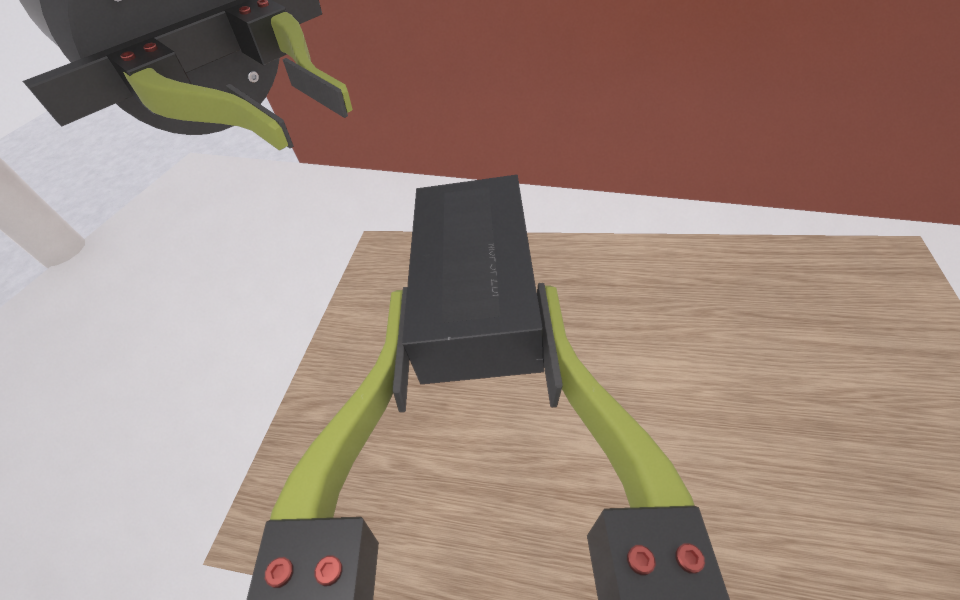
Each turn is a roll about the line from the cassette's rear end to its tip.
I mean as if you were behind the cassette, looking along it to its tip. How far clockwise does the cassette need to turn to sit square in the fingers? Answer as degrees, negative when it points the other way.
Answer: 7
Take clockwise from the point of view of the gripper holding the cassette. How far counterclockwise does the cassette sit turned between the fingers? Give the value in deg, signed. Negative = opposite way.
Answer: 7
